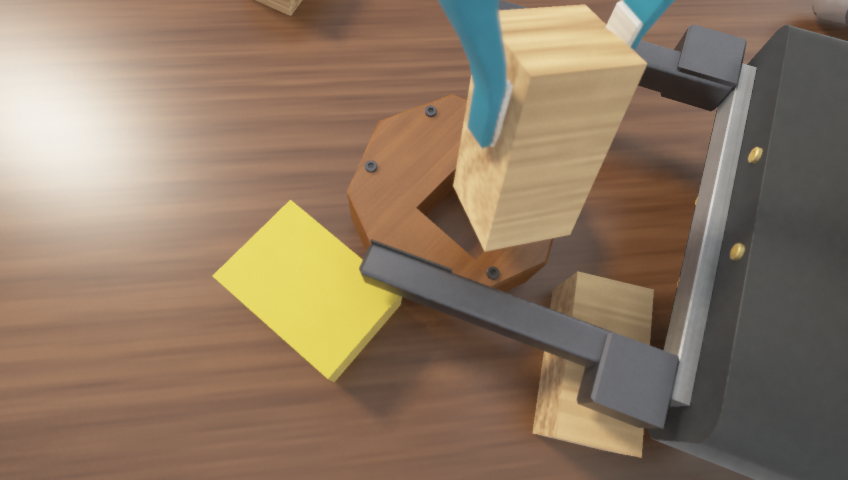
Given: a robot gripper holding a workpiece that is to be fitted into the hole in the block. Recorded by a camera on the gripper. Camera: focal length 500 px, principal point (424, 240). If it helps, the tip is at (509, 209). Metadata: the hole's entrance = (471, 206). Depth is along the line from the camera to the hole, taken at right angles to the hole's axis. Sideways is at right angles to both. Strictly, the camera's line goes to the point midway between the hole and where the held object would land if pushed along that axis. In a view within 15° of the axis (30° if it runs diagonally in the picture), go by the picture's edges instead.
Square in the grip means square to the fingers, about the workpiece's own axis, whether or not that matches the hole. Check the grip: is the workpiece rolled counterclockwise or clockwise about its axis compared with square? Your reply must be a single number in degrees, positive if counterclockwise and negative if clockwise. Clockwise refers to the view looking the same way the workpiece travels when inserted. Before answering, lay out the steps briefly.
Across its tip, its midline runs from (468, 216) to (549, 202)
Square in the fingers, that would run from (472, 223) to (545, 196)
So it's rolled about 11° clockwise
Final answer: -11
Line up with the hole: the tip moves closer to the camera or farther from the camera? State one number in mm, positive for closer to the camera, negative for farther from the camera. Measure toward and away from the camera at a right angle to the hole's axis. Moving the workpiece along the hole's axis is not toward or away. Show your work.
Tip at (509, 209), hole at (471, 206)
Gap along the axis ≈ 24.2 mm
Pushed straight in, it lands at (493, 235)
Its miss has a component of 15.0 px closer to the camera
Scale that way ≈ 2.58 px/mm
Offset = 15.0 / 2.58 = 5.8 mm
Final answer: -5.8
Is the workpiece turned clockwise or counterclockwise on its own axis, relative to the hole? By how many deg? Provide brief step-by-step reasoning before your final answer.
Across its tip, its midline runs from (468, 216) to (549, 202)
Matched to the hole, that would run from (483, 233) to (533, 187)
So it's rolled about 33° clockwise
Final answer: 33° clockwise
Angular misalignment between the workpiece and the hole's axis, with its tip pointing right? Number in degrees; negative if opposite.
10
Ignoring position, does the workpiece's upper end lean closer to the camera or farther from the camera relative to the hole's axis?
Farther
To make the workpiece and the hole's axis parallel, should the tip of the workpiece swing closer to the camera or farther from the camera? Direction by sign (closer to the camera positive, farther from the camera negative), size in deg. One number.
-19
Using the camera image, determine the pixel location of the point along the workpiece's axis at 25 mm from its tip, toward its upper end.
(528, 145)
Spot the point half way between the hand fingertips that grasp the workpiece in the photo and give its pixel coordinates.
(541, 107)
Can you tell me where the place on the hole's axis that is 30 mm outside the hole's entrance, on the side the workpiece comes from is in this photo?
(487, 169)
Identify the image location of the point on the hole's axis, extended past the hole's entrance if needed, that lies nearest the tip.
(484, 177)
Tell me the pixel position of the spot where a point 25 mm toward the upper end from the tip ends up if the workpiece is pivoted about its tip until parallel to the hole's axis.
(532, 173)
